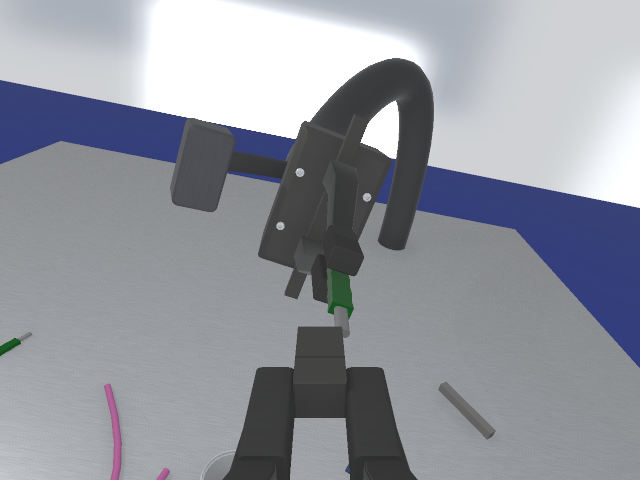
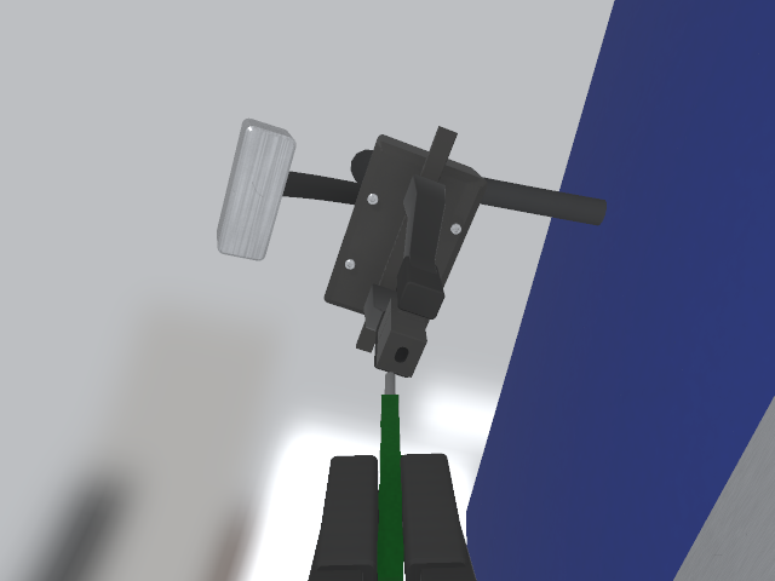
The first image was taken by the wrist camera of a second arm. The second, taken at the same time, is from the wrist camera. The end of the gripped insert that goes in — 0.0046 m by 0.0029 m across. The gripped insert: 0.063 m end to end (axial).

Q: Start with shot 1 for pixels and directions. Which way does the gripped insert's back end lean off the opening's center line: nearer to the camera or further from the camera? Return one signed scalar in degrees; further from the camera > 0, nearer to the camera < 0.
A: 0

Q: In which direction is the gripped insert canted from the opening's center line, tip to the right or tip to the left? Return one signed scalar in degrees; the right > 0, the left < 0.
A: 0

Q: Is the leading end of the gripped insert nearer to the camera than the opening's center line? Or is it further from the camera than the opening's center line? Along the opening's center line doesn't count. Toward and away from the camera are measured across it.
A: nearer

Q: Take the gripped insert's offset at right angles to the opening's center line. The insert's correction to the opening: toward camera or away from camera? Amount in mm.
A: Away from camera, 1 mm.

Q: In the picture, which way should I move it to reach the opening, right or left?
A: left

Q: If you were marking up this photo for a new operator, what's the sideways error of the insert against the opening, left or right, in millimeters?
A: Right, 7 mm

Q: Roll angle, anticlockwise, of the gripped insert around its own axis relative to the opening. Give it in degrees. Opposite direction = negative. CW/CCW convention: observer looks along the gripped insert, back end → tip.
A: 21

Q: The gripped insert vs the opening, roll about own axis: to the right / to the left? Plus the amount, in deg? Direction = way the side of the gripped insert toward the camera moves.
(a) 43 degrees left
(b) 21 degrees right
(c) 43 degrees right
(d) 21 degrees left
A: b

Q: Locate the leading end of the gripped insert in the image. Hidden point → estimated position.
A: [342, 333]

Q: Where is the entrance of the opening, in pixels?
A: [320, 341]

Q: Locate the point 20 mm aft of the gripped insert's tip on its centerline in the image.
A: [339, 300]

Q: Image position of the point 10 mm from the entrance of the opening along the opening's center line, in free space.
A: [320, 323]

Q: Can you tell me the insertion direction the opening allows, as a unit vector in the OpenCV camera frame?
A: [0.00, 0.34, -0.94]

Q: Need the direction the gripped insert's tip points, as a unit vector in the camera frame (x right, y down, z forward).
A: [-0.01, 0.33, -0.94]

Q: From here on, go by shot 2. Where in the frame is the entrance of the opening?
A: [401, 354]

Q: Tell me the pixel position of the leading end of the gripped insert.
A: [390, 378]

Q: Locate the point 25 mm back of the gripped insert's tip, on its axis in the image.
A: [390, 437]

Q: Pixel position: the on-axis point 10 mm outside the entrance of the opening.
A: [402, 373]

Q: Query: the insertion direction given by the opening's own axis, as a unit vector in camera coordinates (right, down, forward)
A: [0.01, -0.37, 0.93]

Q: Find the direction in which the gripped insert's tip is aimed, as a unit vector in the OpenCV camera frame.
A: [0.00, -0.38, 0.92]

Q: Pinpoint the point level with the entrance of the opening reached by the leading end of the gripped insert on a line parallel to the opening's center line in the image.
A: [390, 373]

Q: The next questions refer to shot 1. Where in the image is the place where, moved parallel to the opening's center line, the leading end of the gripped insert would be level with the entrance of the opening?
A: [342, 338]
